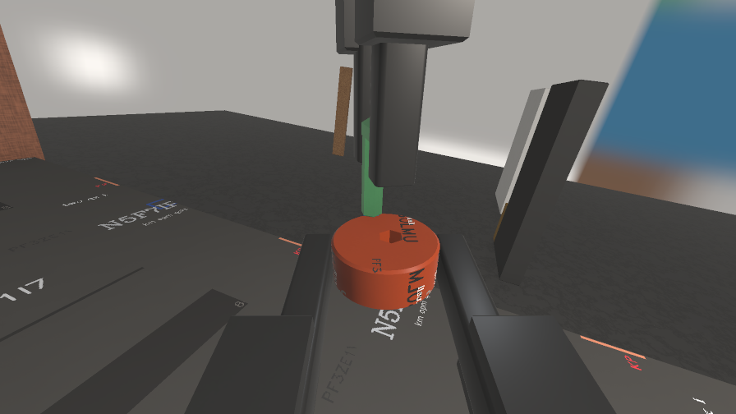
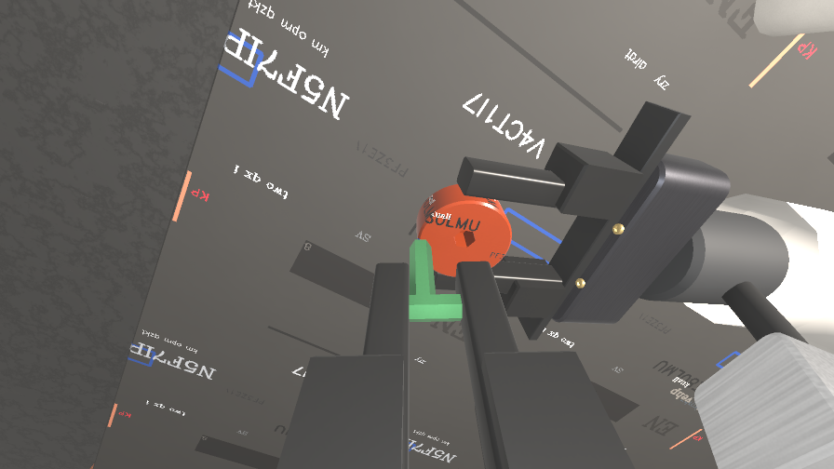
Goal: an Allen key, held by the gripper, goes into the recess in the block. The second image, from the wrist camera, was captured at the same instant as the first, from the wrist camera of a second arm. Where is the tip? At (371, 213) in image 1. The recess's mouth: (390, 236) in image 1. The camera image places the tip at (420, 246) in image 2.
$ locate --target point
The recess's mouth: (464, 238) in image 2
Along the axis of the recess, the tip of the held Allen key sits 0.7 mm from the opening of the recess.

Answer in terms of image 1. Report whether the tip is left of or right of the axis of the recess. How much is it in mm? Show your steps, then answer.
Tip at (371, 213), recess at (390, 236)
Gap along the axis ≈ 0.7 mm
Pushed straight in, it lands at (371, 214)
Its miss has a component of 19.7 px left
Scale that way ≈ 2.43 px/mm
Offset = 19.7 / 2.43 = 8.1 mm
Answer: Left, 8.1 mm

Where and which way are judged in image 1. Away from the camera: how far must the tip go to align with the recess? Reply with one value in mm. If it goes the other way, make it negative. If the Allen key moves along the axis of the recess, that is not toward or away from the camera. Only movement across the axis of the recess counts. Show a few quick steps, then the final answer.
Image 1: tip at (371, 213), recess at (390, 236)
Image 2: tip at (420, 246), recess at (464, 238)
Let g be the gap along the axis, d the offset away from image 1's camera, and s the offset to the right in image 1
s ≈ -8.1 mm
In image 1 it looks 9.7 mm out along the axis: 0.85 g + 0.53 d + 0.02 s = 9.7
In image 2 it looks -19.0 mm across the axis (right is positive): -0.84 d + 0.53 s = -19.0
Solving: g = 0.7 mm, d = 17.5 mm
Answer: -17.5

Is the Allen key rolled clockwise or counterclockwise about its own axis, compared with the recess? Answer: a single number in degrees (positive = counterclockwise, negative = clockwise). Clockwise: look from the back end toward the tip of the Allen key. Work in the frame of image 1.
13

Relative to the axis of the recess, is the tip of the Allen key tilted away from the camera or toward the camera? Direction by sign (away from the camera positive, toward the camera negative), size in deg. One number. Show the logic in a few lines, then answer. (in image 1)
Tip at (371, 213)
10 mm back along its center line: (372, 192)
If it were straight, that would be at (371, 192)
The difference has a component of 0.2 px away from the camera
At about 0.93 px/mm, that's 0.2 / 0.93 = 0.2 mm
Its back end leans asin(0.2 / 10) = 1° that way, so its tip points toward the camera
Answer: -1
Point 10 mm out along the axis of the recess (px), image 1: (391, 213)
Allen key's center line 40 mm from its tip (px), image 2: (423, 318)
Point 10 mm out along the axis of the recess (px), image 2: (468, 253)
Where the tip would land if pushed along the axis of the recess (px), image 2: (420, 245)
